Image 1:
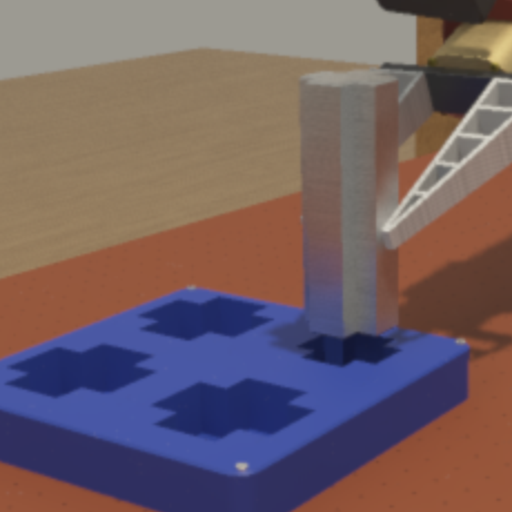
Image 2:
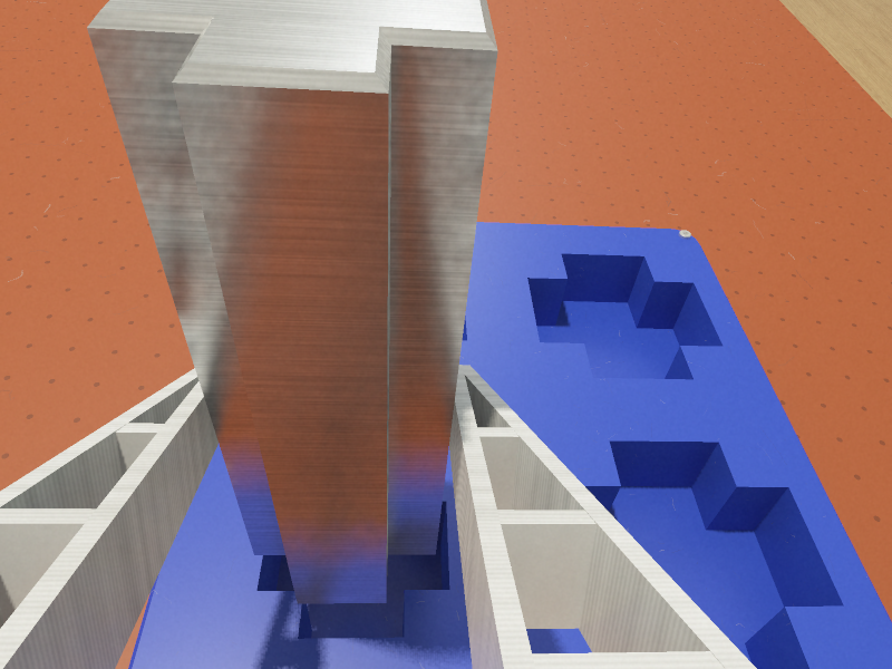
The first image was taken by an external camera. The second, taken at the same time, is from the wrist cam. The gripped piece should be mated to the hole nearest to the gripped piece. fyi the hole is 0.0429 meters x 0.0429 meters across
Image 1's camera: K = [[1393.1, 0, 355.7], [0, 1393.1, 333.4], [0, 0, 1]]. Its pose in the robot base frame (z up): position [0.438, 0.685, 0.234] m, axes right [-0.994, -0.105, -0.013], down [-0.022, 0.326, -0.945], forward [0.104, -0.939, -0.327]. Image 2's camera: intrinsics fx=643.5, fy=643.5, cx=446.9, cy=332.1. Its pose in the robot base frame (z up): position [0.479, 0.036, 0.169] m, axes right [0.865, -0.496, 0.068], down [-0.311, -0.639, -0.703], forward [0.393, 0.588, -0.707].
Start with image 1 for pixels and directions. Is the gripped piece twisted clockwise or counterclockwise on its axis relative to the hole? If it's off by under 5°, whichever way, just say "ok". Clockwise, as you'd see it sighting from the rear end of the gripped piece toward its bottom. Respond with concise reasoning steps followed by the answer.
Across its bottom, its midline runs from (318, 318) to (385, 332)
Matched to the hole, that would run from (318, 318) to (385, 332)
So it's rolled about 0°
=> ok
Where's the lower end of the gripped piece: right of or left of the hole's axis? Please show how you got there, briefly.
Bottom at (351, 325), hole at (348, 348)
Gap along the axis ≈ 11.2 mm
Pushed straight in, it lands at (351, 349)
Its miss has a component of 2.8 px right
Scale that way ≈ 2.24 px/mm
Offset = 2.8 / 2.24 = 1.2 mm
=> Right
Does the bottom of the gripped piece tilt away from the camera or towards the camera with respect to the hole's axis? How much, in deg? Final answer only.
0°
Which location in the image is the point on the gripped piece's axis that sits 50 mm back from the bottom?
(350, 215)
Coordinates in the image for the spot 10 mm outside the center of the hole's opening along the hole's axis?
(348, 327)
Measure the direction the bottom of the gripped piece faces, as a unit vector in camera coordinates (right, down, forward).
[0.01, 0.95, 0.32]
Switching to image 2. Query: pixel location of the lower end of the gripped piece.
(349, 519)
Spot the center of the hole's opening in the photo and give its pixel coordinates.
(357, 543)
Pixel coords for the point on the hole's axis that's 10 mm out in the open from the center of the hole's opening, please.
(356, 522)
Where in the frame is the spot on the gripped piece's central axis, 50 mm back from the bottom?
(337, 372)
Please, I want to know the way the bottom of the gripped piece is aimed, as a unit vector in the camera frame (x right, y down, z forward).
[-0.07, 0.70, 0.71]
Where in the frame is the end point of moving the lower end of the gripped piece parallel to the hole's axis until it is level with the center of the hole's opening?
(350, 543)
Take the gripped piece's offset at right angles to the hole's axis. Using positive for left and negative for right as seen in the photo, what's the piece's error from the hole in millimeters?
+1.5 mm
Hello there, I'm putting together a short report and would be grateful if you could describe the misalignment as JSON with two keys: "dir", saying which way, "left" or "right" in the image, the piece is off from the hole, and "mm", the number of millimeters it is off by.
{"dir": "left", "mm": 1.5}
